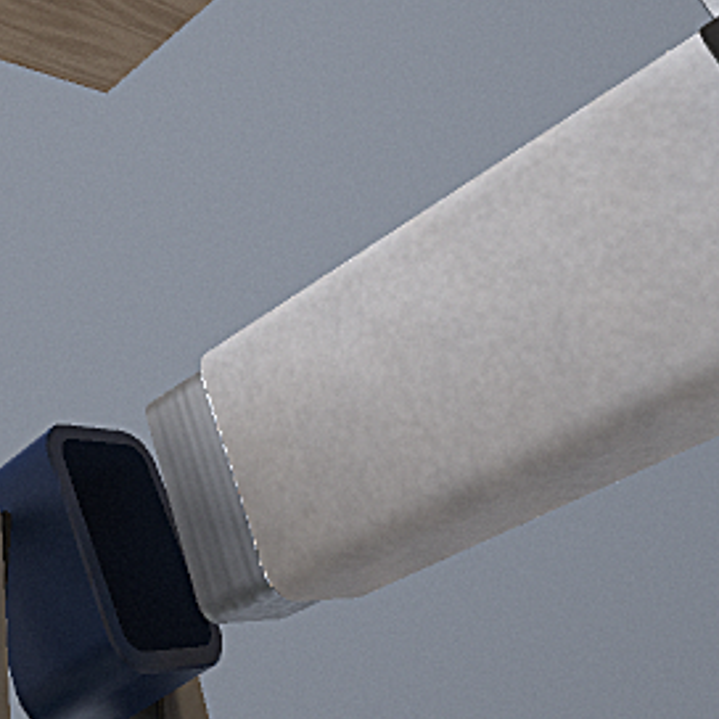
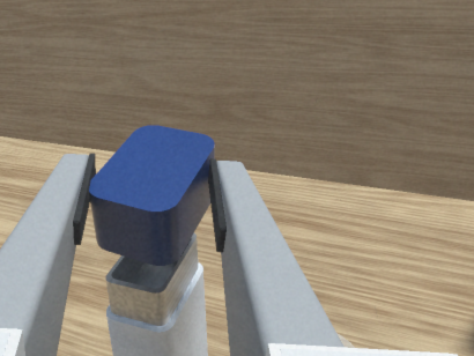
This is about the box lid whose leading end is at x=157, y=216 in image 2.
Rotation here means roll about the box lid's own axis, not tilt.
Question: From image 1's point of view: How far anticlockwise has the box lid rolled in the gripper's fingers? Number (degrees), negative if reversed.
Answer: +23.3

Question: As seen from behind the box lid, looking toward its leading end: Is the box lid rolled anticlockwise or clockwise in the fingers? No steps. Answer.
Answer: Clockwise
